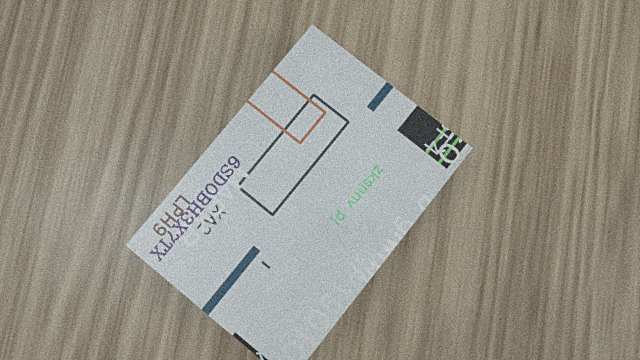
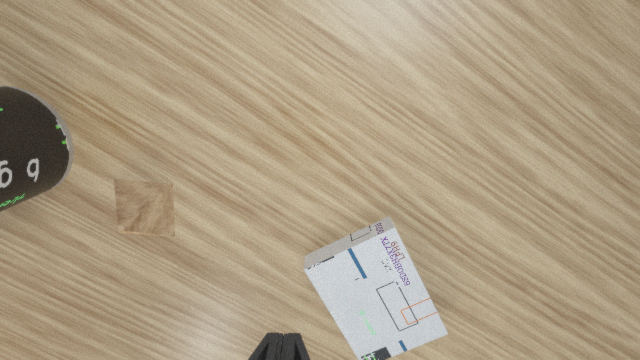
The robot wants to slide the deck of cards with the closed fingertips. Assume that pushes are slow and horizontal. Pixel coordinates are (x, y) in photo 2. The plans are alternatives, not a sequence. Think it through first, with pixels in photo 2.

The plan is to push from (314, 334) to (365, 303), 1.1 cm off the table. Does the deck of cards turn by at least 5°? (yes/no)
Center of mass: (376, 294)
Looking along the push, its line passes 0.1 cm right of the center of mass.
That leaves almost no lever to turn it.
Answer: no

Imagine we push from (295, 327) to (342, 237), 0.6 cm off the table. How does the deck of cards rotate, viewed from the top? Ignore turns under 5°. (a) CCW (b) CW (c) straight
Center of mass: (376, 294)
Looking along the push, its line passes 4.3 cm left of the center of mass.
Pushing on the left turns it clockwise.
Answer: b

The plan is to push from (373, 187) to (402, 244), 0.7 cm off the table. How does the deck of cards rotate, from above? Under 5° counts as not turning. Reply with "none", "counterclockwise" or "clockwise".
Center of mass: (376, 294)
Looking along the push, its line passes 3.4 cm left of the center of mass.
Pushing on the left turns it clockwise.
Answer: clockwise

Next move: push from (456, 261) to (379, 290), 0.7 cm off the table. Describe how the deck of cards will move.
Center of mass: (376, 294)
Looking along the push, its line passes 0.1 cm right of the center of mass.
That leaves almost no lever to turn it.
Answer: It slides along with almost no turn.

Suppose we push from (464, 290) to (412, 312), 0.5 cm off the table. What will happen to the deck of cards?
Center of mass: (376, 294)
Looking along the push, its line passes 3.1 cm left of the center of mass.
Pushing on the left turns it clockwise.
Answer: It slides, and turns clockwise by about 20° (seen from above).

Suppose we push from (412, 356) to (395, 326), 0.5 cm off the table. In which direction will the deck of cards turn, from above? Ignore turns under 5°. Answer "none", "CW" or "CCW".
Center of mass: (376, 294)
Looking along the push, its line passes 0.1 cm right of the center of mass.
That leaves almost no lever to turn it.
Answer: none
